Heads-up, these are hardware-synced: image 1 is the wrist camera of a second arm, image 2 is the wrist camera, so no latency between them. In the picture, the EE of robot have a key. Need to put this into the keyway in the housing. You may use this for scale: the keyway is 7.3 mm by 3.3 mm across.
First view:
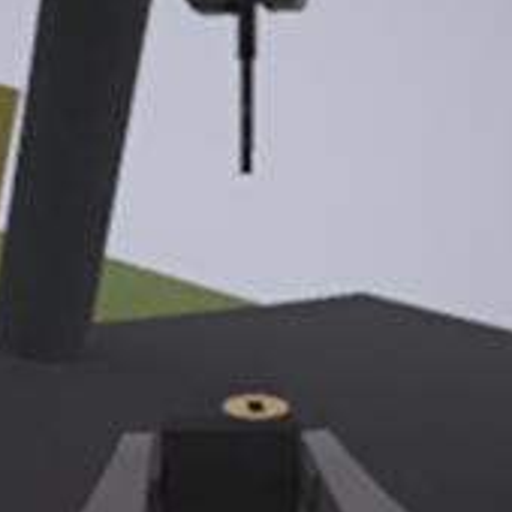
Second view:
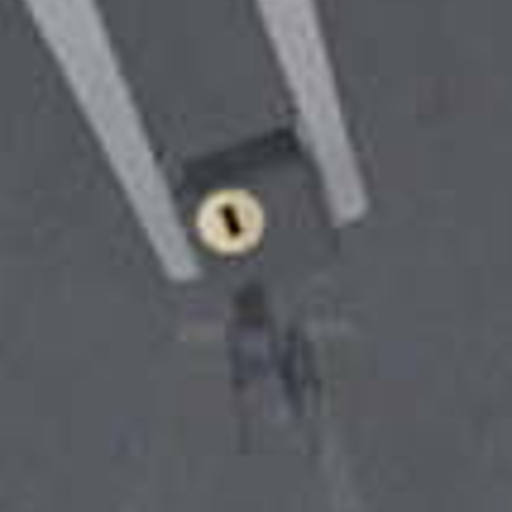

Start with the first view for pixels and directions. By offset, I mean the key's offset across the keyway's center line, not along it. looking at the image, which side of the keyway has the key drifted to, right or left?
left
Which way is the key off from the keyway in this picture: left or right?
left
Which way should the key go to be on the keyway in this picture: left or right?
right
